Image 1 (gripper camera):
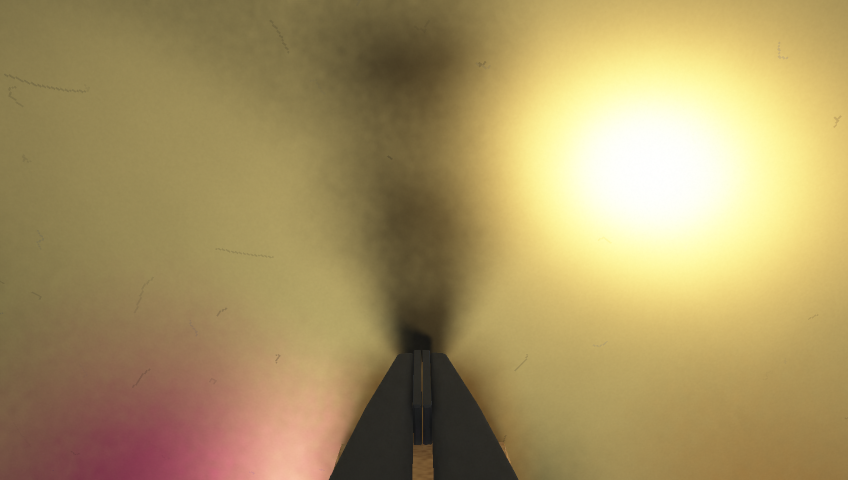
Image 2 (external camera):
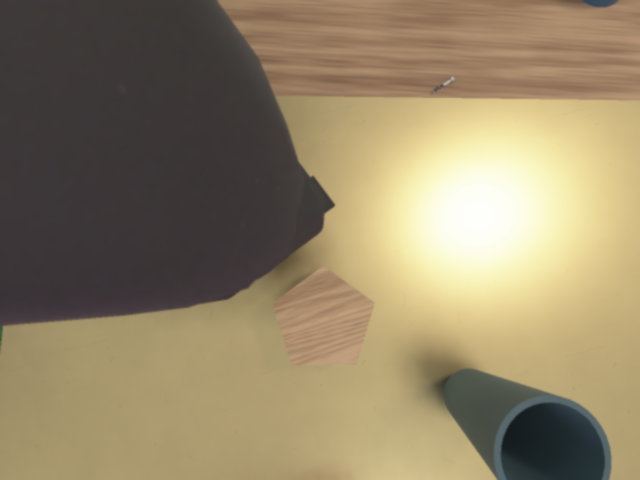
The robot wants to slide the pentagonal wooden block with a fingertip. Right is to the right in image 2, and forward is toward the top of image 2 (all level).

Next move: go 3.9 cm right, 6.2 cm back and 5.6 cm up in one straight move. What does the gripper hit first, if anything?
The pentagonal wooden block
